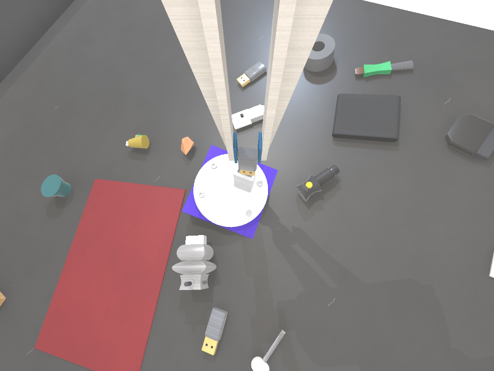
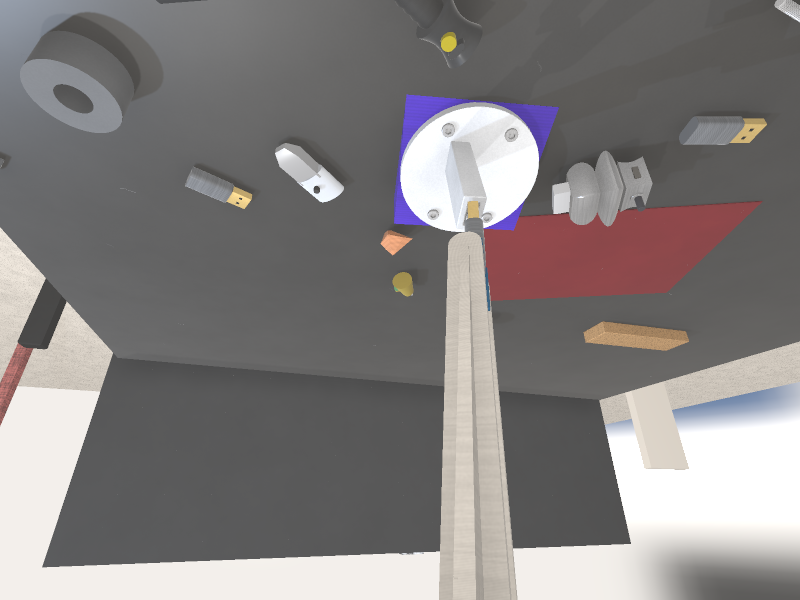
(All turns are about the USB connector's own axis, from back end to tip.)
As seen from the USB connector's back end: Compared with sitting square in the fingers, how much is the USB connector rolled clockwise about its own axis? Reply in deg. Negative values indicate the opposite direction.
9.0

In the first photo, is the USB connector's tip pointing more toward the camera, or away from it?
away

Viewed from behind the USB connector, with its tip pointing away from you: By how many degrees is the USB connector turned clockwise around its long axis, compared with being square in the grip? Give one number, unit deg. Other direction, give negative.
9.0

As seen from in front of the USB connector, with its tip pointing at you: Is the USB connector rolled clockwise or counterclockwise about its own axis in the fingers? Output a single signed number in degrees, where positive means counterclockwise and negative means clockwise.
9.0
